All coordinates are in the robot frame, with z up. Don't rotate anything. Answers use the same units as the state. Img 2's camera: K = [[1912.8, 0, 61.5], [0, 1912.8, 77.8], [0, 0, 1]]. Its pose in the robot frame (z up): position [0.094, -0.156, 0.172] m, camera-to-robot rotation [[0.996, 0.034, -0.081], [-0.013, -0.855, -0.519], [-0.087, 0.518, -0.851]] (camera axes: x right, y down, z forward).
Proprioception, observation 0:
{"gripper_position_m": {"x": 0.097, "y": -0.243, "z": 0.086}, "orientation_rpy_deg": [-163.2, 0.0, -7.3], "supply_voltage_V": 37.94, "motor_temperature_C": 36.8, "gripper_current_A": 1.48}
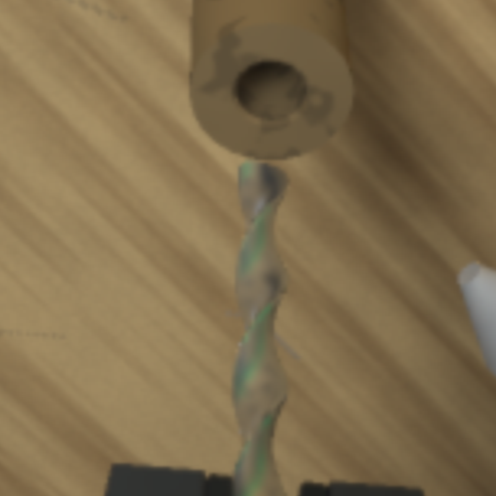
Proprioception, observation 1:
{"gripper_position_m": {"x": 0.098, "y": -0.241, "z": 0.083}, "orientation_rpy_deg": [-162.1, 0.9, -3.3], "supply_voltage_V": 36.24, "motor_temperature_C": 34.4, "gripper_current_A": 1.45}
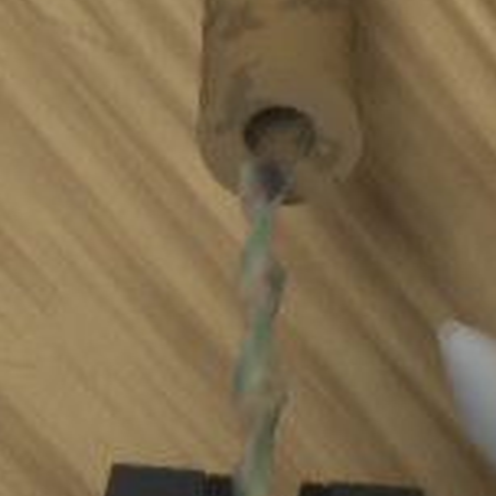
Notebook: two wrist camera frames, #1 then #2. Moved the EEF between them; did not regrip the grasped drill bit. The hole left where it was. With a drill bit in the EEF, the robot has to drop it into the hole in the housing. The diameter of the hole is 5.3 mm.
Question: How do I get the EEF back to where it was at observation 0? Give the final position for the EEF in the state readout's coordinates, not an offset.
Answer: {"x": 0.097, "y": -0.243, "z": 0.086}

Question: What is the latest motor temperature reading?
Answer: 34.4 C
